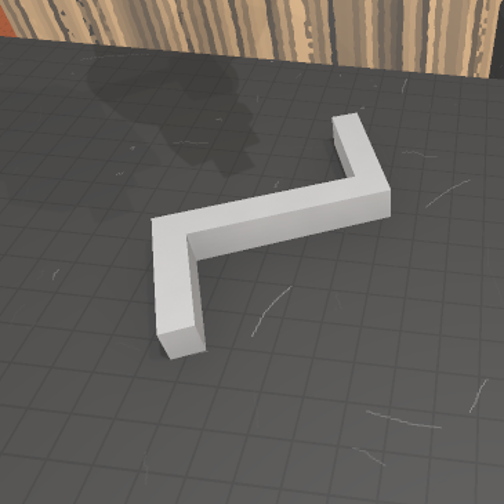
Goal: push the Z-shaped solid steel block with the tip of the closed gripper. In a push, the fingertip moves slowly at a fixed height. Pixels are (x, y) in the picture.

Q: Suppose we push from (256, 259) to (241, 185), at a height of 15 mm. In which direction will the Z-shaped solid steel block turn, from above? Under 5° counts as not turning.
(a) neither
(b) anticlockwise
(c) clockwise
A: c
